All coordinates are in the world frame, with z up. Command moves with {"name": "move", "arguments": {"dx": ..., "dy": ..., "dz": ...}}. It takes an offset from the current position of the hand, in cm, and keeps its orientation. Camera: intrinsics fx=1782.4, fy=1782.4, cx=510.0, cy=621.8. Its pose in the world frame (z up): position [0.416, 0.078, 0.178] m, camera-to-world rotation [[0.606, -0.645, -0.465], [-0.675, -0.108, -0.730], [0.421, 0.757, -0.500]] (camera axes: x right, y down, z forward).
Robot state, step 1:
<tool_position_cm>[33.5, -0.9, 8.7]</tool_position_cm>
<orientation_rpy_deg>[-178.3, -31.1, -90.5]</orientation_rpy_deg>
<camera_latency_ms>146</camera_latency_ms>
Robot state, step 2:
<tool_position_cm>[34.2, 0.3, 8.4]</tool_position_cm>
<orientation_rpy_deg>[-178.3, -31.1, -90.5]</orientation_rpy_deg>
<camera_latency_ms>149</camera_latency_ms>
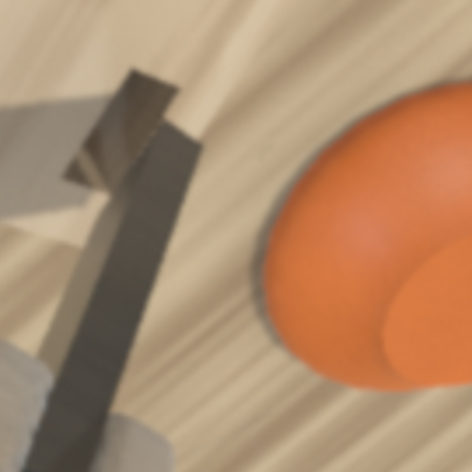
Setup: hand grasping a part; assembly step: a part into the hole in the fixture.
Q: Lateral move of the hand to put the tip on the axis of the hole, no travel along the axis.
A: {"name": "move", "arguments": {"dx": -0.1, "dy": 0.0, "dz": 0.0}}

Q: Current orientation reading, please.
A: [-178.3, -31.1, -90.5]

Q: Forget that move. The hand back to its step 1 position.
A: {"name": "move", "arguments": {"dx": -0.7, "dy": -1.2, "dz": 0.3}}
